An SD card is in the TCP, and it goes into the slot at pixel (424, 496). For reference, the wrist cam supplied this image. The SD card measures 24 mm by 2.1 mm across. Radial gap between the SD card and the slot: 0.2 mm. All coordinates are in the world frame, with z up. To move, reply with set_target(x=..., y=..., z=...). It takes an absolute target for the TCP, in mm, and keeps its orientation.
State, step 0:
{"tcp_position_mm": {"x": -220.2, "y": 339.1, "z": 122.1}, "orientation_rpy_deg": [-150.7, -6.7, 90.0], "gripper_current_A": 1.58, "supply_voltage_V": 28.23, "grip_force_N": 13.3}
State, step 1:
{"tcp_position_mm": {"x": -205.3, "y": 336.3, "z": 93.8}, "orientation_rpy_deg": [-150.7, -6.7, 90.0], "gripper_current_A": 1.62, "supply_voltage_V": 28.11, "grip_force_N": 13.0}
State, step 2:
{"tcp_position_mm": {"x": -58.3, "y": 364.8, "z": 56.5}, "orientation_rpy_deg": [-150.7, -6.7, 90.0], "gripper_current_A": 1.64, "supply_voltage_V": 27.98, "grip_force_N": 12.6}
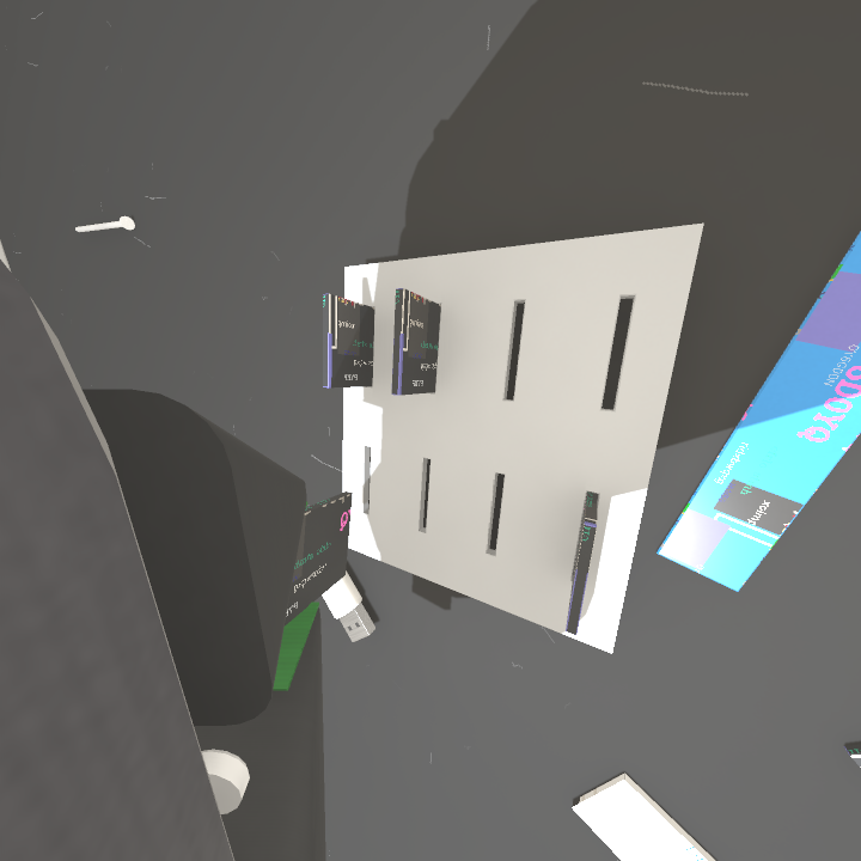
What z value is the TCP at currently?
56.5 mm

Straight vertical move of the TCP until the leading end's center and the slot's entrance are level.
set_target(x=-58.3, y=364.8, z=36.0)

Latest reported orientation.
[-150.7, -6.7, 90.0]
